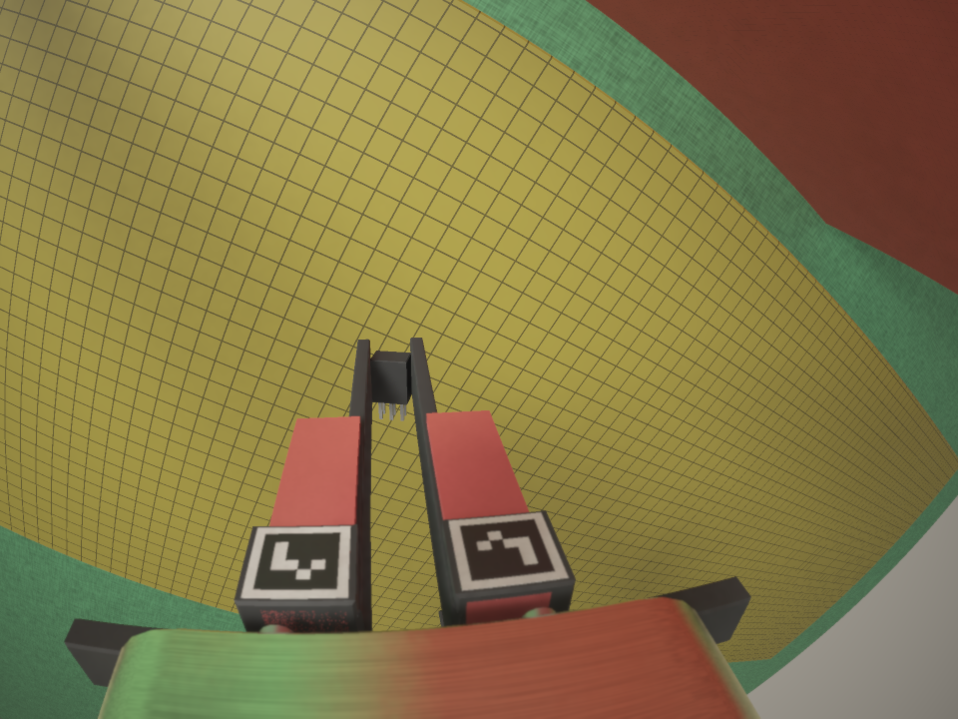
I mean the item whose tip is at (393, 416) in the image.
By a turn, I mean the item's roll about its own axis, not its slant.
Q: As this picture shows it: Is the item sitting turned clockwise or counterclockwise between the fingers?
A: clockwise

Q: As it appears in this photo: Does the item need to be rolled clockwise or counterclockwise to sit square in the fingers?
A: counterclockwise

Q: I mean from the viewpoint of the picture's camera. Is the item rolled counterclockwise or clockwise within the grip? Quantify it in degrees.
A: clockwise, 15°

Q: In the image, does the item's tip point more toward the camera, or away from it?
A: away
